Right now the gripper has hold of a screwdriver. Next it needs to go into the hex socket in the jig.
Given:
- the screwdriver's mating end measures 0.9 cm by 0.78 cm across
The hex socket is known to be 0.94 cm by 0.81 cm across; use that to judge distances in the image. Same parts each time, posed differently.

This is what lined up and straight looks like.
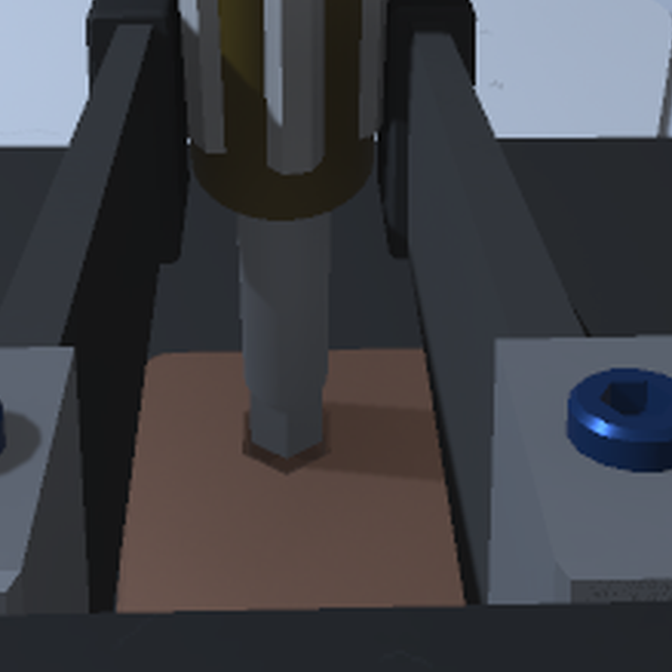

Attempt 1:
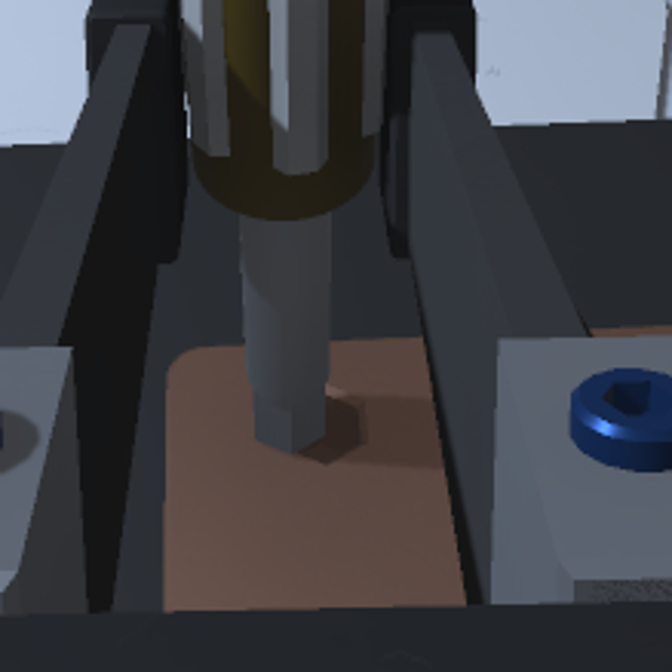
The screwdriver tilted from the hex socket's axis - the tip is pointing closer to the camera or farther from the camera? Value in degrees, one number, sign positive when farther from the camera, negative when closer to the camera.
0.3
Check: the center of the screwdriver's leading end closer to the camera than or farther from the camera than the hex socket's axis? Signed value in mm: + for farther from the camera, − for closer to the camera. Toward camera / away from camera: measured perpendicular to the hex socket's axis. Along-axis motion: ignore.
-0.1
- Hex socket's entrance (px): (323, 422)
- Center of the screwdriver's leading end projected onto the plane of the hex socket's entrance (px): (289, 423)

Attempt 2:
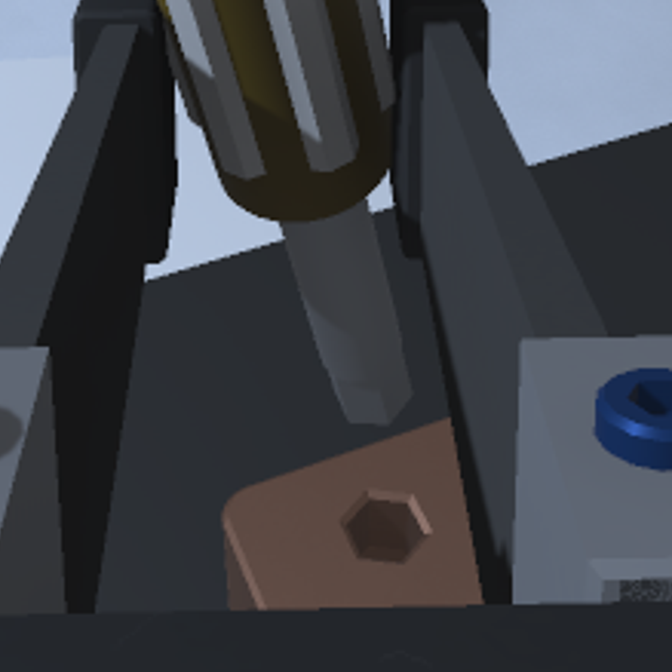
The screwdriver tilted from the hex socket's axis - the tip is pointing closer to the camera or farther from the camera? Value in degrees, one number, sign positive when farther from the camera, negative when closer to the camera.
6.6
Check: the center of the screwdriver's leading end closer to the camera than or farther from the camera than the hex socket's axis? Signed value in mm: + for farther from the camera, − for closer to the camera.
3.6
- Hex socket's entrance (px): (385, 526)
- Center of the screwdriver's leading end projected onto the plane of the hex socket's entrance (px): (372, 499)

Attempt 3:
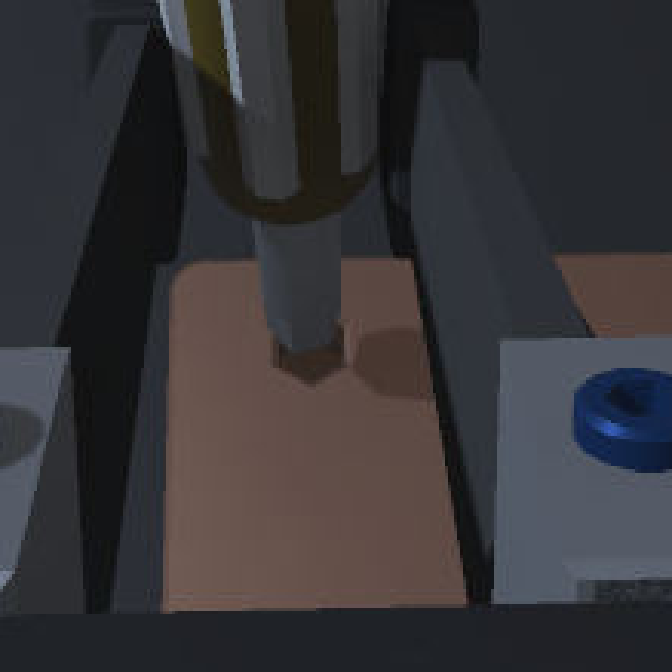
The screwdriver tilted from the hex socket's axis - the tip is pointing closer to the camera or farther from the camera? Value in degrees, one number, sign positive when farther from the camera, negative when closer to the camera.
-0.2
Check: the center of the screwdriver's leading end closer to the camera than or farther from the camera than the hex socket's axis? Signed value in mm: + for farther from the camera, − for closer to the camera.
-1.1
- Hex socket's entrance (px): (311, 343)
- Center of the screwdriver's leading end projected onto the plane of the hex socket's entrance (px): (303, 352)
